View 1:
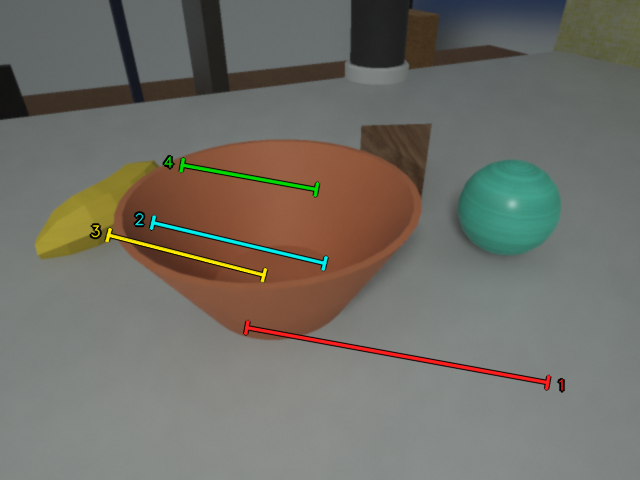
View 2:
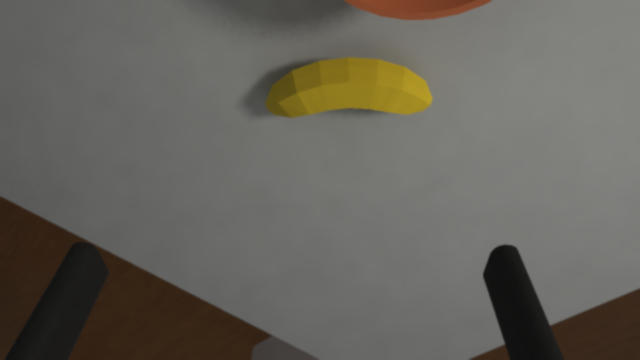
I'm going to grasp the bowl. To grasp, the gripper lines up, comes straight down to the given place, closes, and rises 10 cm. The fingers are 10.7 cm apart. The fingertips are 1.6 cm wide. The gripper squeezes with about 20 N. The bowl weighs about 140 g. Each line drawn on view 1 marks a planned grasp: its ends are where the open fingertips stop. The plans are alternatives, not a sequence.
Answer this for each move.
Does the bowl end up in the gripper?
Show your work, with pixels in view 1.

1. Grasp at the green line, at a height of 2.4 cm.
Open fingertips: (182, 165) and (316, 189)
Way in: a finger hits the bowl at (318, 144).
Answer: No.

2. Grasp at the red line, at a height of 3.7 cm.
Open fingertips: (246, 327) and (547, 382)
Way in: a finger hits the bowl at (219, 287).
Answer: No.
